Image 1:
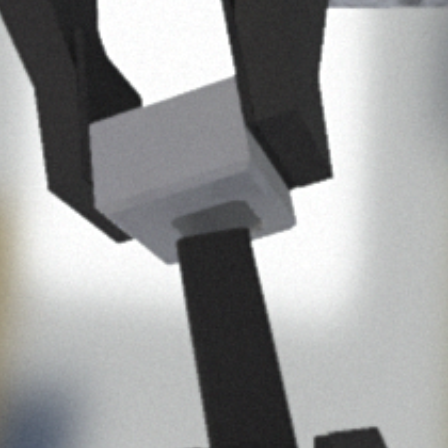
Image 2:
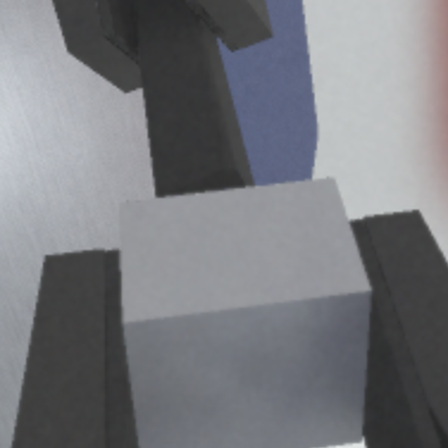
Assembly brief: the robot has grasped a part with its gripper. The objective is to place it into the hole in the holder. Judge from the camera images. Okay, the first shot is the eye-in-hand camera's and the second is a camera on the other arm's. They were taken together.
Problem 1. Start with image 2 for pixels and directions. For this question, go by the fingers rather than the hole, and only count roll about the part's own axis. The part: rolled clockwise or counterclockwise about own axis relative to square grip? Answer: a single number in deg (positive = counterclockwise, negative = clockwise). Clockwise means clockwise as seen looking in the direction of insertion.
0
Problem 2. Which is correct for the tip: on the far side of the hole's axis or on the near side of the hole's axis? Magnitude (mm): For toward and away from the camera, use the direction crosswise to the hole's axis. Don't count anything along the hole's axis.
Near side, 4 mm
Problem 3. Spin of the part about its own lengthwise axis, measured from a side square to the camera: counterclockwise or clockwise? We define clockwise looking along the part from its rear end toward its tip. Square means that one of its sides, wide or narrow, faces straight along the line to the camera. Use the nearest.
Clockwise
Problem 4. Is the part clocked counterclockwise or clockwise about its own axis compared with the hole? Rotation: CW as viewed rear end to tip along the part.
Clockwise
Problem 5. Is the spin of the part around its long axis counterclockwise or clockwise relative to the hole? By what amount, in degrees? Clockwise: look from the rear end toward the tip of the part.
Clockwise, 21 deg
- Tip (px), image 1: (213,247)
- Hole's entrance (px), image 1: (218,224)
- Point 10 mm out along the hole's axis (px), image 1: (228,283)
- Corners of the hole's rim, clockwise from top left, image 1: (167,221), (242,197), (267,228), (197,249)
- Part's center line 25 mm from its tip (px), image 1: (245,415)
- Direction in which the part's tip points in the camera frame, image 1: [-0.19, -0.84, 0.51]
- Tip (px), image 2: (210,210)
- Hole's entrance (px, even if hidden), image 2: (216,273)
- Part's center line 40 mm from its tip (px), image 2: (174,25)
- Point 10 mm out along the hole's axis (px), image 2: (206,208)
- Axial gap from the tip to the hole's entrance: 6 mm
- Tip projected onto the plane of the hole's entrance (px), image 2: (216,247)
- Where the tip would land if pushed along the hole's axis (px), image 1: (207,214)
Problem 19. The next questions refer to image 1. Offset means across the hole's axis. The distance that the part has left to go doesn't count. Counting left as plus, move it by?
-1 mm
